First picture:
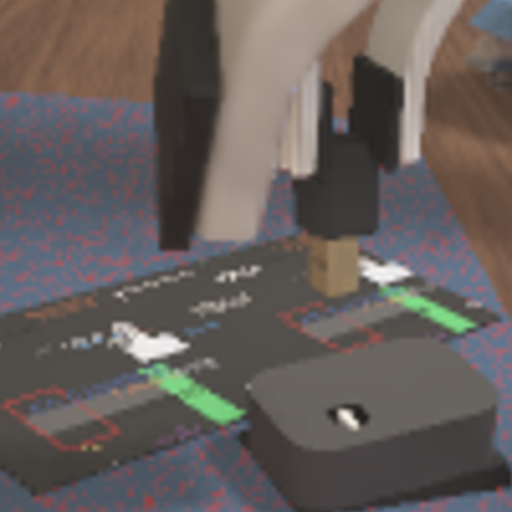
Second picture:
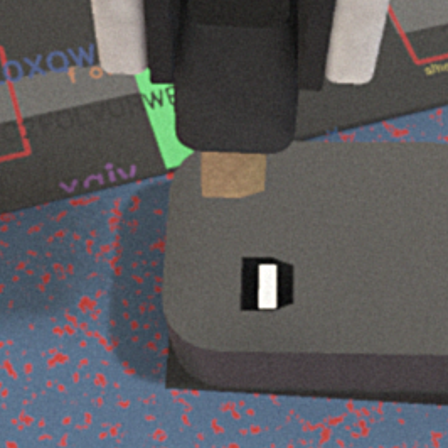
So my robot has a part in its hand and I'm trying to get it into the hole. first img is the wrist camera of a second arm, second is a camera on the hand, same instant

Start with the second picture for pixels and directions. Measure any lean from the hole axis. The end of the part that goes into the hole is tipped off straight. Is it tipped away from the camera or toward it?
toward
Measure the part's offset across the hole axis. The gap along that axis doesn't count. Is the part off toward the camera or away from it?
away
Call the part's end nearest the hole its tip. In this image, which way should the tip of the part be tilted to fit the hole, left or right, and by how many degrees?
Right, 4 degrees
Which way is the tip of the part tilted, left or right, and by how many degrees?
Left, 4 degrees
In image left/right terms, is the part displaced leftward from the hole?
Yes
